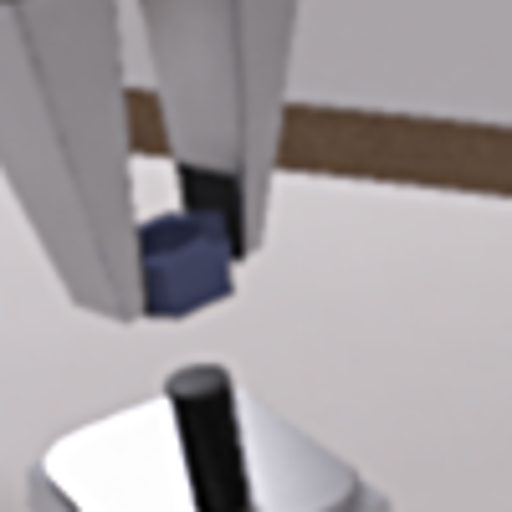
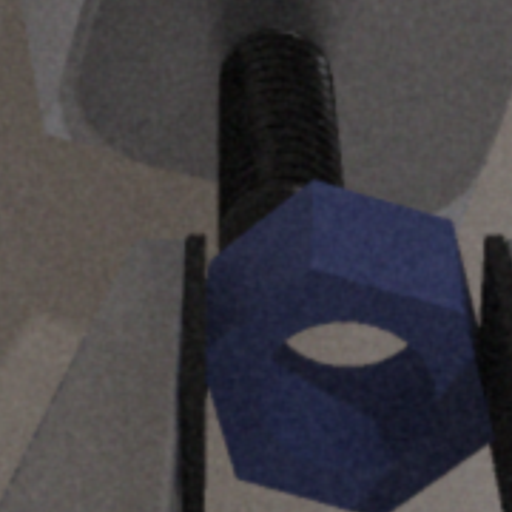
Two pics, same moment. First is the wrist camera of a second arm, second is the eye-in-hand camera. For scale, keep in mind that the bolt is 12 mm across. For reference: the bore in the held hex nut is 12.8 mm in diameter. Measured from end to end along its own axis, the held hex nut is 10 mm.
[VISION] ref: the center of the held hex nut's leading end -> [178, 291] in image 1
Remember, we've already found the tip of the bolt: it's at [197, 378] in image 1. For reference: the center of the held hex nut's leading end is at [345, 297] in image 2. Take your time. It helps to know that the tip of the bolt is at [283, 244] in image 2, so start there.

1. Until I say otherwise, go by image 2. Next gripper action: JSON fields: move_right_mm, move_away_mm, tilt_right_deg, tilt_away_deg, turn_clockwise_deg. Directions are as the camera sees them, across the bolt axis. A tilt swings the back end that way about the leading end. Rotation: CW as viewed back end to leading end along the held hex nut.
{"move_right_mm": -4.7, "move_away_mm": 5.2, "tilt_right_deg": 4, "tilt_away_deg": 0, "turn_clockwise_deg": 0}
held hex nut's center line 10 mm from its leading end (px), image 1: [165, 238]
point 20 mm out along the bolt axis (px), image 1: [175, 270]
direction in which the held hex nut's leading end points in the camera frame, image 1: [0.19, 0.87, 0.46]
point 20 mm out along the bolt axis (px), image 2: [293, 423]
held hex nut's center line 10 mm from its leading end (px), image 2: [346, 395]
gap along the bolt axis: 13.3 mm
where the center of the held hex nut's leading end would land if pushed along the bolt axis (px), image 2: [334, 189]
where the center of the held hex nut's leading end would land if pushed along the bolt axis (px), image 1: [192, 360]
